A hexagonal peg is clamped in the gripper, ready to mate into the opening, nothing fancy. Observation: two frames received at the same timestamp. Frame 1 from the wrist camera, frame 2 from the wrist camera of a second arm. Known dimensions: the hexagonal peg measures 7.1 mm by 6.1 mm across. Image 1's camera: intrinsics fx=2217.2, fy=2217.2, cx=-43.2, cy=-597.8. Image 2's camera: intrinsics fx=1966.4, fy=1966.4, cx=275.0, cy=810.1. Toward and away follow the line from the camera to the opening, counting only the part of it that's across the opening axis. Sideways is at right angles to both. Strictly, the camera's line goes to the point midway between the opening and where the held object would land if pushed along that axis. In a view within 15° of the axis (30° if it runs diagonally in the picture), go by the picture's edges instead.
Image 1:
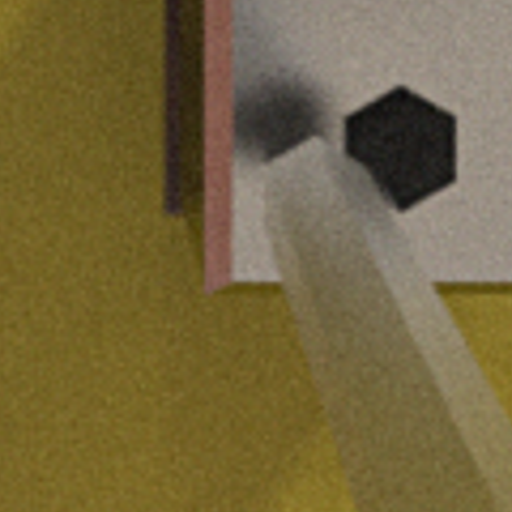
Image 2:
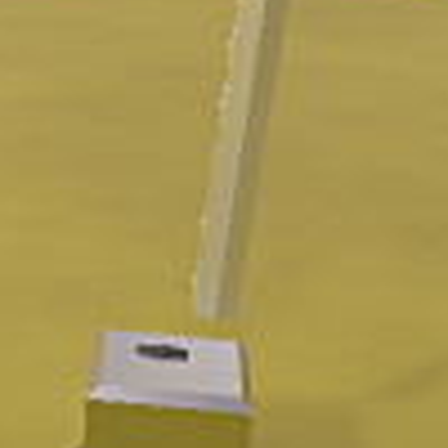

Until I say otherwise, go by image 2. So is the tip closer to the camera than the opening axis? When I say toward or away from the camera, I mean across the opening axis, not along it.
no

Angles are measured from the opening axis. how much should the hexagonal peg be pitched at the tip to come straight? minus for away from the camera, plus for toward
+6.8°

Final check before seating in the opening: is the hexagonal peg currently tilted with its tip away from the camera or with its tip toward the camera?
It is tilted with its tip 6.8° away from the camera.

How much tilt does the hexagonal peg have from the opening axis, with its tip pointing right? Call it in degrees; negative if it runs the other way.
-3.4

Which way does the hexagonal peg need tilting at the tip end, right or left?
Right
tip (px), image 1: (314, 197)
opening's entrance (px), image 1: (400, 149)
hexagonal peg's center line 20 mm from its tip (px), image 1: (355, 289)
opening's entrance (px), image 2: (163, 352)
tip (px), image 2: (214, 308)
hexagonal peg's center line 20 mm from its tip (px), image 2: (237, 164)
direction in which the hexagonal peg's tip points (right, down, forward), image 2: [-0.17, 0.79, 0.59]
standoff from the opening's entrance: 6.6 mm
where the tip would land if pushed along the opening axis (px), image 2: (209, 355)
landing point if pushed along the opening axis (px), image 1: (298, 159)
